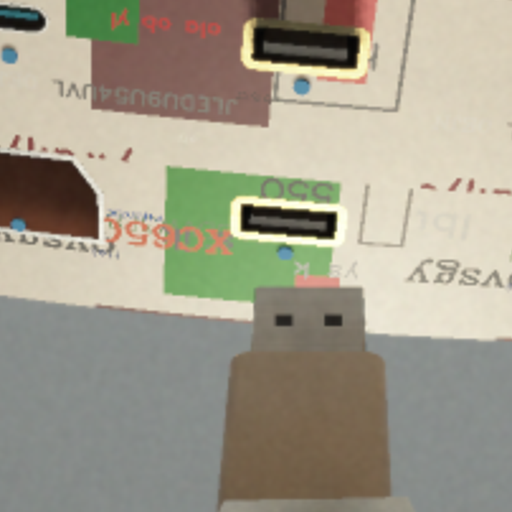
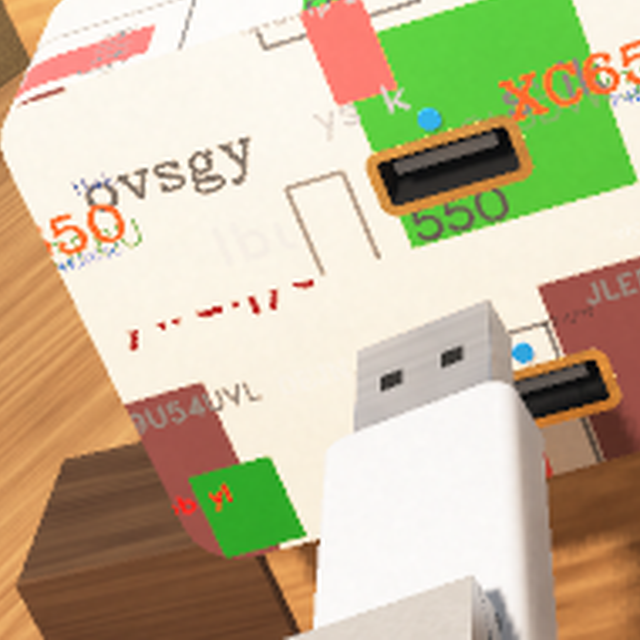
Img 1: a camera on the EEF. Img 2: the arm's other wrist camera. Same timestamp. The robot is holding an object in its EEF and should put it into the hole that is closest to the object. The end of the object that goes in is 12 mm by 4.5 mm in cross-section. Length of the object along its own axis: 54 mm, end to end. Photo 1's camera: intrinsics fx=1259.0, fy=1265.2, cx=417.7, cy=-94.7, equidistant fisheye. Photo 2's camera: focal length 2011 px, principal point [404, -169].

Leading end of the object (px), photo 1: [310, 300]
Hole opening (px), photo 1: [288, 221]
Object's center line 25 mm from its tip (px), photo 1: [306, 468]
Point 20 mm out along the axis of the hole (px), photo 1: [282, 335]
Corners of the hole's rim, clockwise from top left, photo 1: [240, 202], [339, 211], [335, 240], [238, 231]
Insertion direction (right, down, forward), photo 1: [-0.05, -0.44, 0.90]
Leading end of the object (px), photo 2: [434, 343]
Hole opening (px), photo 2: [448, 166]
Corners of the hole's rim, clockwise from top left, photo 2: [375, 163], [505, 124], [522, 169], [393, 207]
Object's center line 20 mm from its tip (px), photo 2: [434, 519]
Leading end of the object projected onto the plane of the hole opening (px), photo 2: [437, 218]
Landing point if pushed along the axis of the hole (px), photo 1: [313, 194]
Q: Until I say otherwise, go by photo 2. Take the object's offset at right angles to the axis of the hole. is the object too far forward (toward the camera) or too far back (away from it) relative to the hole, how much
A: too far back, 5 mm
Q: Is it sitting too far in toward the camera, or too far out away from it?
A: Too far out away from it
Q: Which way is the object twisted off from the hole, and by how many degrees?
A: Counterclockwise, 6.3°
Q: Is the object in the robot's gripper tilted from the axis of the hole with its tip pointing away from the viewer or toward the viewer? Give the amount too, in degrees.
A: Toward, 2.7°
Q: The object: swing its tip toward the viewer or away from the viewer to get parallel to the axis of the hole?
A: Away
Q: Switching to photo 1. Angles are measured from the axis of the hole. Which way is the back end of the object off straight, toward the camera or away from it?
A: Toward the camera, by 2.9°.
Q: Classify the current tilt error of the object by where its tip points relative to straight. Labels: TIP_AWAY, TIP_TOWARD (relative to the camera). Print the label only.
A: TIP_AWAY
